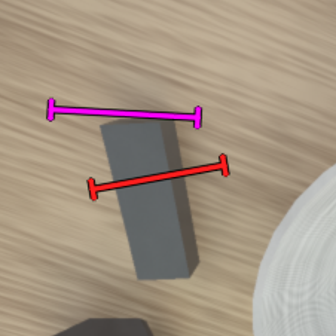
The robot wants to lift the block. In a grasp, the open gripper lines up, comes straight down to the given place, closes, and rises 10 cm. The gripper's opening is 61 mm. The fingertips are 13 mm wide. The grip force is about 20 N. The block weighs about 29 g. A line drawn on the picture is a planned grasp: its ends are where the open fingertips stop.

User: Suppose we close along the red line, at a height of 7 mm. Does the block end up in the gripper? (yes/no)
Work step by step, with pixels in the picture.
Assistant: Open fingertips: (92, 189) and (224, 165)
Way in: clear.
The fingers overlap it by 12 mm from their tips.
Width at the pads: 25 mm
Once gripped, the pads press on it about 5° from head-on.
Weight: about 29 g
Center of mass: (155, 201), 9 mm horizontally from the middle of where it's gripped
The pads can hold that.
Answer: yes
